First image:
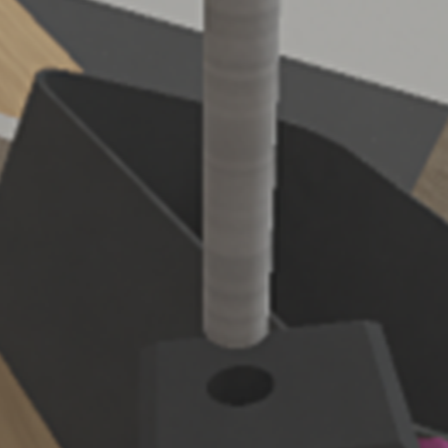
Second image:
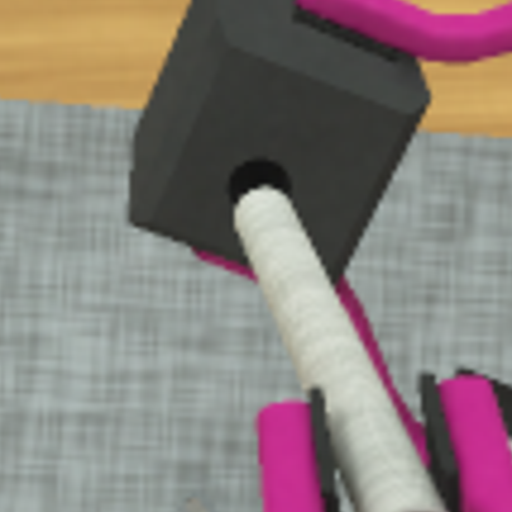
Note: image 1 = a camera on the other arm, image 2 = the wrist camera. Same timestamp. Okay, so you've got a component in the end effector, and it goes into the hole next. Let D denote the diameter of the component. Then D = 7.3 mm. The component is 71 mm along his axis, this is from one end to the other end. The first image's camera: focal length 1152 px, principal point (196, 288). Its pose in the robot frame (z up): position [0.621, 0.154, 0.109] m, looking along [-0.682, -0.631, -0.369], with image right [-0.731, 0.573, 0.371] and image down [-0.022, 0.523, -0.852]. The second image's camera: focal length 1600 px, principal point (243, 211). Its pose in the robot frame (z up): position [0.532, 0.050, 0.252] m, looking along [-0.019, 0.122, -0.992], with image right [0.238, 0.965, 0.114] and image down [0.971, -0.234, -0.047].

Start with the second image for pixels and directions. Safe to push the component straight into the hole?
Not yet. Swing the component's back end 8° left, pivoting on its tip. Then push it straight in.
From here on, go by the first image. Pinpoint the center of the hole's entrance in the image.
(240, 385)
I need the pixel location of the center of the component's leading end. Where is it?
(235, 329)
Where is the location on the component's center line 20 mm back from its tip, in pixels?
(238, 179)
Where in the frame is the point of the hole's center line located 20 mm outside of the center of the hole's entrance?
(225, 235)
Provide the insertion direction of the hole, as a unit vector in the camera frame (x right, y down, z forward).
[0.10, 0.85, 0.51]
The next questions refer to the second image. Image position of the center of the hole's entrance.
(259, 187)
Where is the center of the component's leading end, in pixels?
(262, 214)
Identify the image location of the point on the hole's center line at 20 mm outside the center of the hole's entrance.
(266, 259)
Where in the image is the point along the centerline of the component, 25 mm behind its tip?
(303, 303)
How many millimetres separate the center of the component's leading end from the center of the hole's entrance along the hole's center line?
7.8 mm
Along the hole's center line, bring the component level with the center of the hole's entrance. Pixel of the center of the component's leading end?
(259, 187)
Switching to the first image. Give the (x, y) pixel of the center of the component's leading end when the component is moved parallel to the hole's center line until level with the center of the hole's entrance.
(241, 385)
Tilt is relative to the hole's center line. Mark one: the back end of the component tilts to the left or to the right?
right
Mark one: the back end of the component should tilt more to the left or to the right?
left
